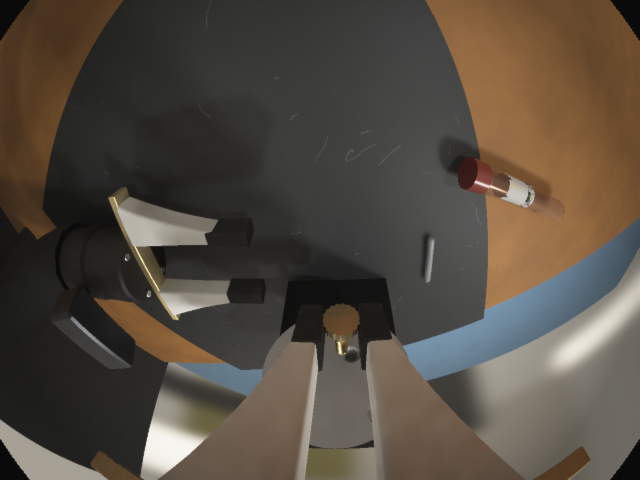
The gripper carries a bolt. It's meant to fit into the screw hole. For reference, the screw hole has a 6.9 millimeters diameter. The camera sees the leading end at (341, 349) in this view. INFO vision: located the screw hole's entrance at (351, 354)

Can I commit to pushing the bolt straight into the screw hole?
Not yet. Shift the bolt 5 mm right. Then guide it straight in.
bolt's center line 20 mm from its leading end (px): (341, 331)
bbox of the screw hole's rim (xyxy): [344, 348, 358, 360]
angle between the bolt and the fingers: 65°
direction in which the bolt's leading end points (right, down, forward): [0.08, 0.76, 0.65]
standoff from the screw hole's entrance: 7 mm
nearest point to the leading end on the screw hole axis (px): (351, 349)
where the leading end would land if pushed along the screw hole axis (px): (341, 354)
